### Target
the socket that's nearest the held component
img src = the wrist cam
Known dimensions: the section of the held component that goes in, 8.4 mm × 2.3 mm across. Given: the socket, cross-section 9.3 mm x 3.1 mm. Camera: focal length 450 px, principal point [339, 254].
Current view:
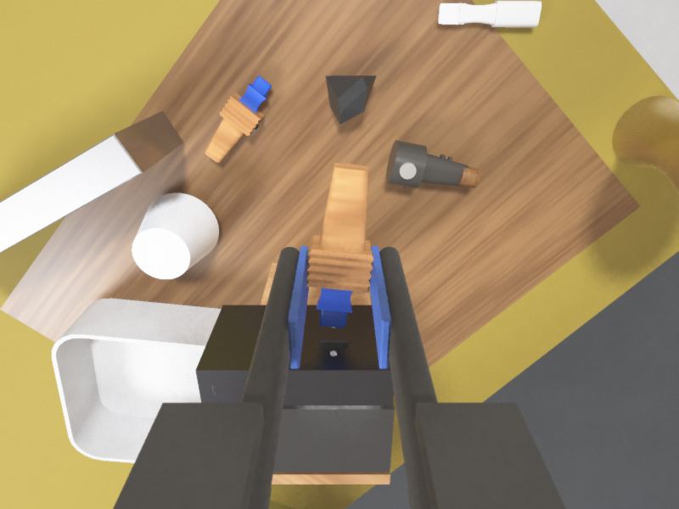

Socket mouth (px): [333, 344]
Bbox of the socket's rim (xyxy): [318, 341, 348, 347]
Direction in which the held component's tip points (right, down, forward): [-0.11, 0.92, 0.37]
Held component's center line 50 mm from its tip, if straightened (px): [330, 171]
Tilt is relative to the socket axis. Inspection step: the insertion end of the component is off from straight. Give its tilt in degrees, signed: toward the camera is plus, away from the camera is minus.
5°
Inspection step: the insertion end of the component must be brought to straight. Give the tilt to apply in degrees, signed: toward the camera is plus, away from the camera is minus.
-5°
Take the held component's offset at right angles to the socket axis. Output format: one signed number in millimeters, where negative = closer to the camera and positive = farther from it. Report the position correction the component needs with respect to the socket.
-3.1
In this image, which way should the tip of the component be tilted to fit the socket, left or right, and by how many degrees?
Right, 6 degrees
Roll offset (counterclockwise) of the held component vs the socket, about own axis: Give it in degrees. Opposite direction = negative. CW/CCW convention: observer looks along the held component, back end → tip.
0
